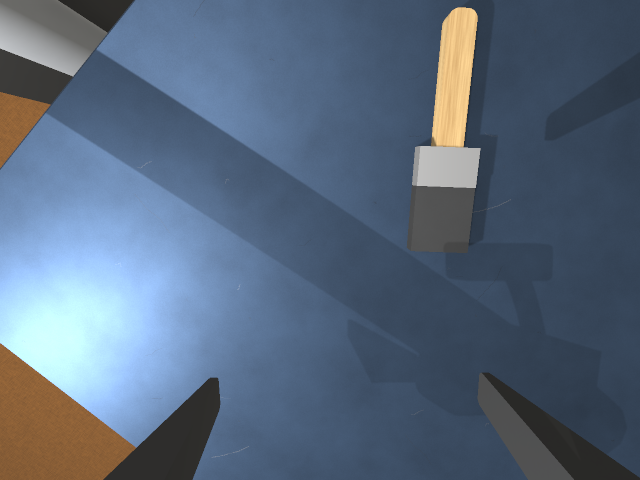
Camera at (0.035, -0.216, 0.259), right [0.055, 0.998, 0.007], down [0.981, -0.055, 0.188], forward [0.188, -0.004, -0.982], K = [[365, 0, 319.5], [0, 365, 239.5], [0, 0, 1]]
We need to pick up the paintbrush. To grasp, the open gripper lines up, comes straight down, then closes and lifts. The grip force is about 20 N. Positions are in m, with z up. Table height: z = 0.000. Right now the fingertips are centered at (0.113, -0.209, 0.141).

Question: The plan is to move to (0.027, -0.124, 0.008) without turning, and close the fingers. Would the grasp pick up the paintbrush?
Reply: Yes
